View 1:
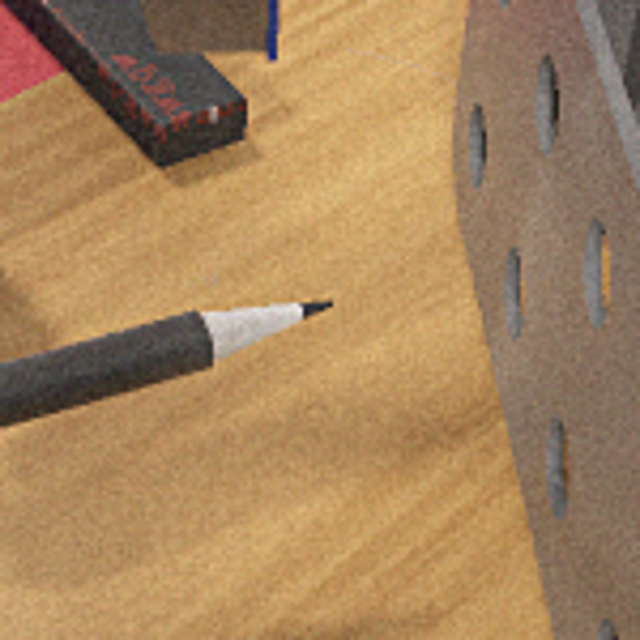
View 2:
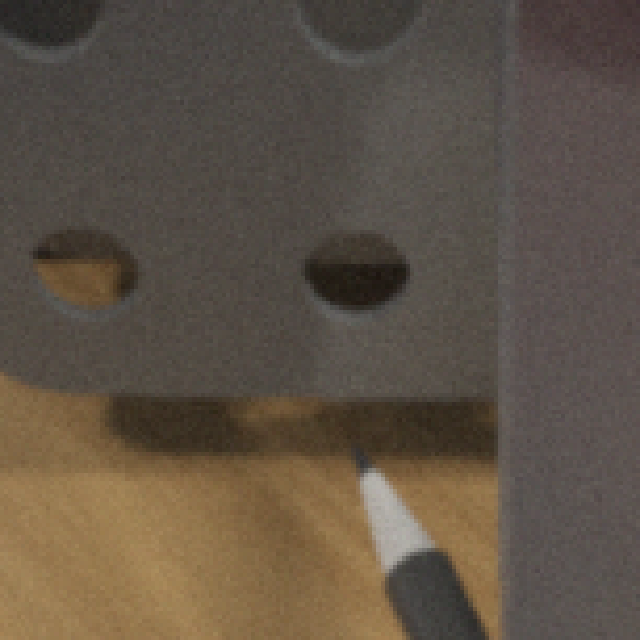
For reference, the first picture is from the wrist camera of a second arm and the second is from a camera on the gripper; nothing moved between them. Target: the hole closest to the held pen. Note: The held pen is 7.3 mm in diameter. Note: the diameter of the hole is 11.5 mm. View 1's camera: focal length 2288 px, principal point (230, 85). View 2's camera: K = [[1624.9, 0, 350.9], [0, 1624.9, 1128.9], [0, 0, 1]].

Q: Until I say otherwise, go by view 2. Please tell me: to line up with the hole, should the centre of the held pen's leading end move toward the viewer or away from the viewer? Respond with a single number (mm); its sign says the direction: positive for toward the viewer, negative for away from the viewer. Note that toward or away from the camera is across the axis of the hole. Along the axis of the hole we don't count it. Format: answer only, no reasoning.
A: 1.3
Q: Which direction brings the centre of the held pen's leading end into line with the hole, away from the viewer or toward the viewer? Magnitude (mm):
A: toward, 1.3 mm
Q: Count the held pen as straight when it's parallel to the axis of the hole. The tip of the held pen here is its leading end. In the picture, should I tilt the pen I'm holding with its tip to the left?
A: No
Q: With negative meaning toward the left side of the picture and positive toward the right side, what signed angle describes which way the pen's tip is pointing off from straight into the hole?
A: -21°
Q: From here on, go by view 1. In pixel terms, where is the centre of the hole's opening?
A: (514, 293)
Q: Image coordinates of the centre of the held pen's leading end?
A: (331, 302)
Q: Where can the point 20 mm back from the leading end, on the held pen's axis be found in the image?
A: (181, 345)
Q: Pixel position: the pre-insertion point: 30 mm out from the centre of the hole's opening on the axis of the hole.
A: (268, 295)
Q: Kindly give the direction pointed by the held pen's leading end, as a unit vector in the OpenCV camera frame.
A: [0.90, -0.22, 0.37]
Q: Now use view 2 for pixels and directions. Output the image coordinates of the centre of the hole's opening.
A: (356, 278)
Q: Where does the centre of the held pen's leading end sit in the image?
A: (355, 448)
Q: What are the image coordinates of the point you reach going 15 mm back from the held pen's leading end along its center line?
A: (408, 558)
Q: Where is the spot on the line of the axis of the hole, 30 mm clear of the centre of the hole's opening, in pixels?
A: (353, 498)
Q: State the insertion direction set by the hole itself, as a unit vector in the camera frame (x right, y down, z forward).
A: [0.01, -0.93, 0.38]
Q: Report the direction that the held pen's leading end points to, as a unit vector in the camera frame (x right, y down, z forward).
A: [-0.35, -0.87, 0.35]
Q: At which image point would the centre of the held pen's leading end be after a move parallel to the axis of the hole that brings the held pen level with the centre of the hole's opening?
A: (357, 289)
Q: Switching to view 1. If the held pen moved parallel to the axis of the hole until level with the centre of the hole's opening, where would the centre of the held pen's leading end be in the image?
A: (512, 301)
